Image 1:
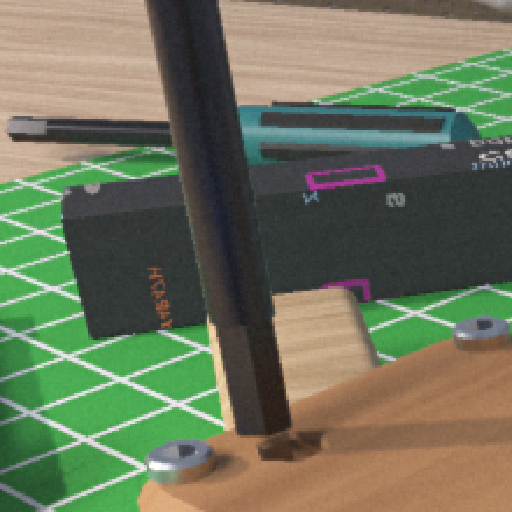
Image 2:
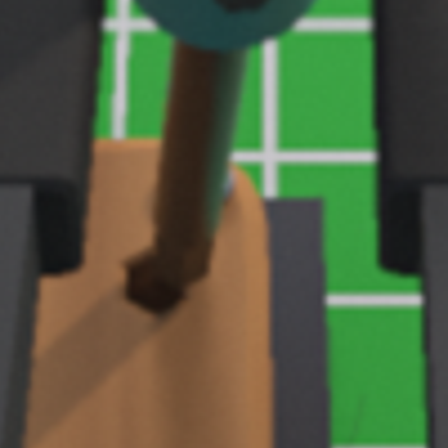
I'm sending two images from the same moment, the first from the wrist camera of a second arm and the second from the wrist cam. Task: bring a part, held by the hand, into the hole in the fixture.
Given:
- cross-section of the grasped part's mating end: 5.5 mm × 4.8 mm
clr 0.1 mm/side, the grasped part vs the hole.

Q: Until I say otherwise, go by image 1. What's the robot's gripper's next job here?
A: Tilt the part's upper end 6 deg toward the viewer, pivoting on its leading end. Shift the part 2 mm to the right and 1 mm toward the viewer. Then push it straight in.
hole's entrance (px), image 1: [293, 446]
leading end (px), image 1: [264, 428]
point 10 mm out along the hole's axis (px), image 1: [273, 339]
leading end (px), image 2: [180, 260]
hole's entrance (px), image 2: [154, 281]
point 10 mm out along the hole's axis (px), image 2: [149, 231]
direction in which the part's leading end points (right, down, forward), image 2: [-0.09, 0.50, 0.86]
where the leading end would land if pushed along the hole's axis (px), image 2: [181, 268]
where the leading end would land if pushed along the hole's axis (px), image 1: [267, 444]
